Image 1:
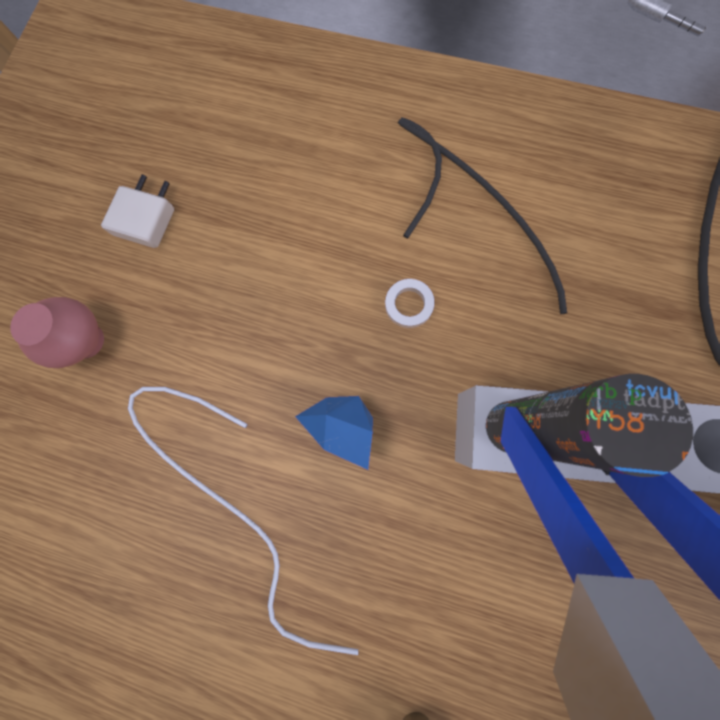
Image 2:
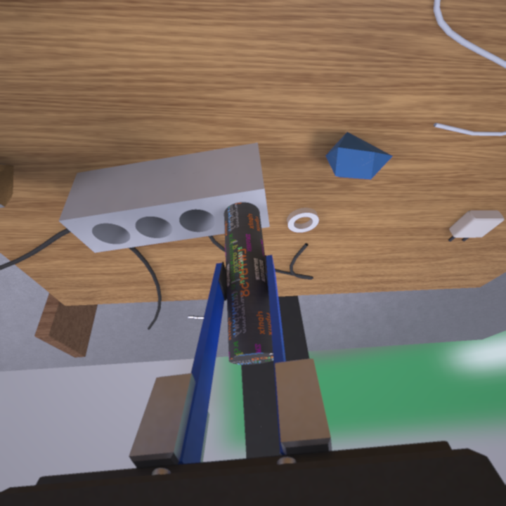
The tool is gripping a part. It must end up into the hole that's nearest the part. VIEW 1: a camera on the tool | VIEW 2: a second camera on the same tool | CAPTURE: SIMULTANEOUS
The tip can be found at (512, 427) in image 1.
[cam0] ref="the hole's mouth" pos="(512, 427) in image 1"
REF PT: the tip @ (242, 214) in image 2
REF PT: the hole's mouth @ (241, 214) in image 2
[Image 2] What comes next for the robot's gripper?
It's lined up and straight, so push it straight in.
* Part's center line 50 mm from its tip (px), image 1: (552, 426)
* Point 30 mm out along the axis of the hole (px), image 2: (244, 247)
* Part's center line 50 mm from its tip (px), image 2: (246, 272)
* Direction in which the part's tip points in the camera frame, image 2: [-0.08, -0.83, 0.55]
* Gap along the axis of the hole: 0.2 mm
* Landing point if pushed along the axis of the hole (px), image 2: (242, 214)
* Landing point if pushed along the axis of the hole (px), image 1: (512, 427)
